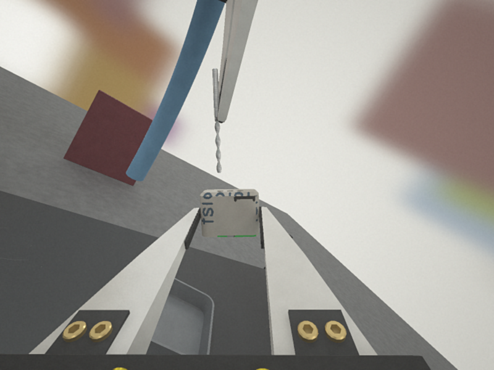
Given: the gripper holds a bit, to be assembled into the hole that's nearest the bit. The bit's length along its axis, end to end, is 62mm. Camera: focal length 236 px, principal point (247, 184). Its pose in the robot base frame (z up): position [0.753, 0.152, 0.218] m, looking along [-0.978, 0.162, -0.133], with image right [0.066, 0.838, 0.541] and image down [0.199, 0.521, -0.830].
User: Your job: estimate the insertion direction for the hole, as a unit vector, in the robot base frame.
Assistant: [0.04, 0.56, -0.83]

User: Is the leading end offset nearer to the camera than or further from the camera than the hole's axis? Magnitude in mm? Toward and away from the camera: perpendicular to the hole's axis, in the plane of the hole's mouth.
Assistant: Can't tell exactly from this view: somewhere between 7.0 mm nearer and 8.0 mm further. I'd look again from closer, or from another side.

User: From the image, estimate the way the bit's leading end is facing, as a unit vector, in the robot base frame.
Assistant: [0.04, 0.56, -0.83]

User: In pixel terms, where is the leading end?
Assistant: (219, 172)

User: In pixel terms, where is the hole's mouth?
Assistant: (220, 191)

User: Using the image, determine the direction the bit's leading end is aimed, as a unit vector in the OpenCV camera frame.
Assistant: [0.02, 0.99, 0.16]

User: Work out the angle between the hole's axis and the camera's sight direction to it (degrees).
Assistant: 79 degrees

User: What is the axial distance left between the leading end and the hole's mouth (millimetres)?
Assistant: 11.9 mm

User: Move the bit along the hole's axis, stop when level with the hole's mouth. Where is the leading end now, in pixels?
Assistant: (219, 191)

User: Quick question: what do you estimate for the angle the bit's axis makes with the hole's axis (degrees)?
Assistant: 0 degrees
